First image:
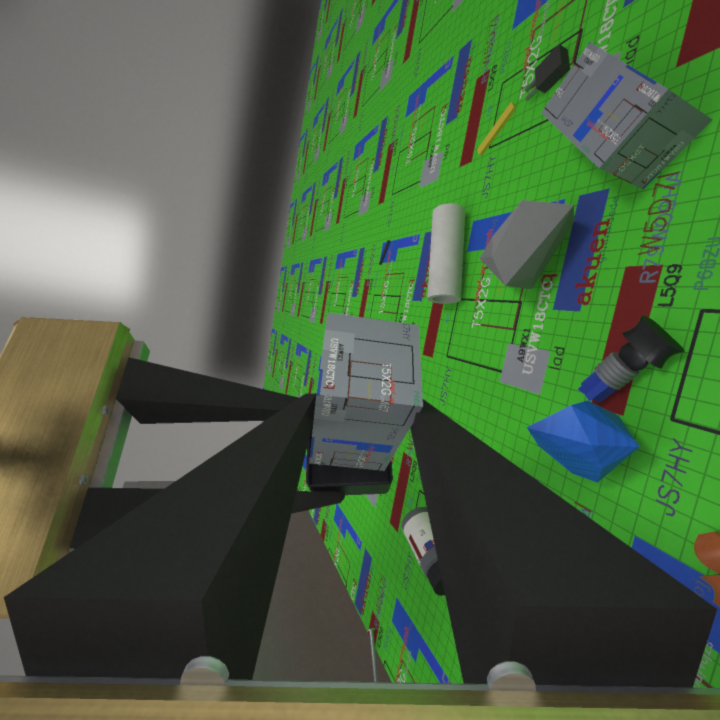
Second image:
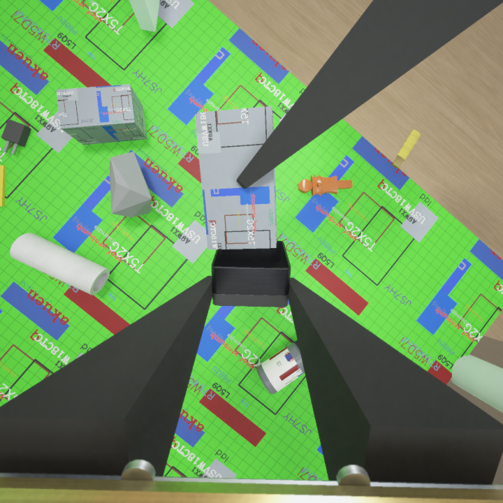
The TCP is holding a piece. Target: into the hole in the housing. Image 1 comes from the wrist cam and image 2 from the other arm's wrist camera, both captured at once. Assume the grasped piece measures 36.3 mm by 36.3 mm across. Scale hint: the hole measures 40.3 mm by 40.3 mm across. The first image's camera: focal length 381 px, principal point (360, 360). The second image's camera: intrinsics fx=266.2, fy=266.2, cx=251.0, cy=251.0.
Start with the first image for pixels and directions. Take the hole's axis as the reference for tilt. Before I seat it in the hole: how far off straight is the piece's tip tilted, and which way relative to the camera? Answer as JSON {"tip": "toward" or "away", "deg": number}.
{"tip": "toward", "deg": 4}

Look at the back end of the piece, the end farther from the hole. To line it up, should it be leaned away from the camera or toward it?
Toward it

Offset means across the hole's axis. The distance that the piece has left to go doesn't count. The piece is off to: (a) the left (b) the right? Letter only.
b

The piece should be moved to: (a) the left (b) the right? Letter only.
a

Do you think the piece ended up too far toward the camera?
No

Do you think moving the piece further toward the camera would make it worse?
No

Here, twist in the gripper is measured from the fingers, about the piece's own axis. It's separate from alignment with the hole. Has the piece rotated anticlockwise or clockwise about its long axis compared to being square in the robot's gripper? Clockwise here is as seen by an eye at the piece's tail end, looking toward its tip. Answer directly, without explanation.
Clockwise

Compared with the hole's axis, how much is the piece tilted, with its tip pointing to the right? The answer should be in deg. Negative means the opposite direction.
-9

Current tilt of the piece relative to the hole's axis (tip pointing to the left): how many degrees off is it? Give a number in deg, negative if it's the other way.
+9

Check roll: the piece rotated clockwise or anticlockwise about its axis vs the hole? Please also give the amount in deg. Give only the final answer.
Clockwise, 5°
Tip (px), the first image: (349, 432)
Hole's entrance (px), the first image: (348, 442)
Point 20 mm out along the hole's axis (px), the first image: (347, 429)
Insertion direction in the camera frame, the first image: [0.00, 0.50, 0.87]
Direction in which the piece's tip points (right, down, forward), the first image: [-0.14, 0.56, 0.81]
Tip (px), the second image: (245, 241)
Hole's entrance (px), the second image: (251, 252)
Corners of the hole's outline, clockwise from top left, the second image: (221, 239), (281, 241), (289, 267), (212, 266)
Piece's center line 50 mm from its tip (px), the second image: (240, 151)
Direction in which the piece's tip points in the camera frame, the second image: [0.05, 0.97, 0.25]
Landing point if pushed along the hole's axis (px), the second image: (245, 251)
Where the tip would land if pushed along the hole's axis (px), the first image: (349, 436)

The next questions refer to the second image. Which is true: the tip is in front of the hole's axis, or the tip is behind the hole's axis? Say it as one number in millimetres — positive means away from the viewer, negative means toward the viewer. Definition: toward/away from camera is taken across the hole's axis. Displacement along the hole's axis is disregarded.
+1
